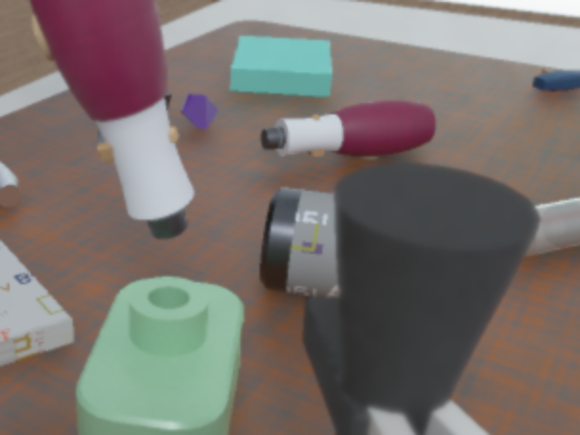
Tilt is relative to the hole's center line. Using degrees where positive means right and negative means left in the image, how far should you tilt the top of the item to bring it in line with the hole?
18°
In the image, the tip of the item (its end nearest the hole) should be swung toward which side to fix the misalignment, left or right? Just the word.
left
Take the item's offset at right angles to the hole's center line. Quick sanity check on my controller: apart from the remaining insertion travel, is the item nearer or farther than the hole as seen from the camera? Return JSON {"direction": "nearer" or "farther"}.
{"direction": "farther"}
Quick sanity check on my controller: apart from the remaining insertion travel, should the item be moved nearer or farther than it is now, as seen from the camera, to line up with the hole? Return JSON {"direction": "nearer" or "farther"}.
{"direction": "nearer"}
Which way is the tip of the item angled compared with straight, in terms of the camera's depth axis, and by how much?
Away from the camera, 2°
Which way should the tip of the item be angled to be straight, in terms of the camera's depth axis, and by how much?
Toward the camera, 2°
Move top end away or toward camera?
away
